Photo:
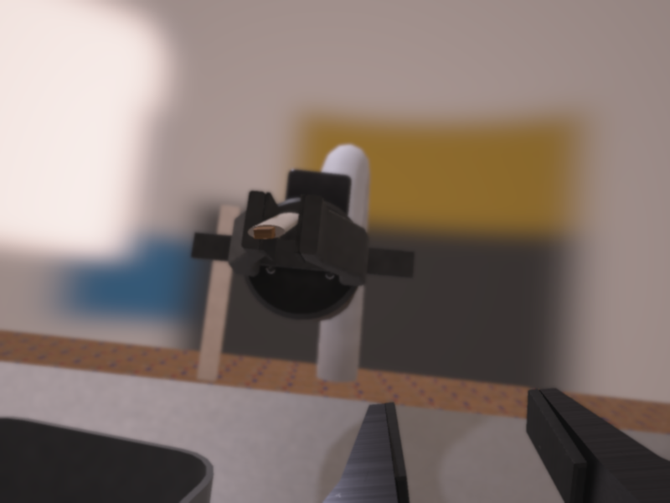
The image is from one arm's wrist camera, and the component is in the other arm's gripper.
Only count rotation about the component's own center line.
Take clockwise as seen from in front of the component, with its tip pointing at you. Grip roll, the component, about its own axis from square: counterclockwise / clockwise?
counterclockwise
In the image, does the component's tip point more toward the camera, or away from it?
toward
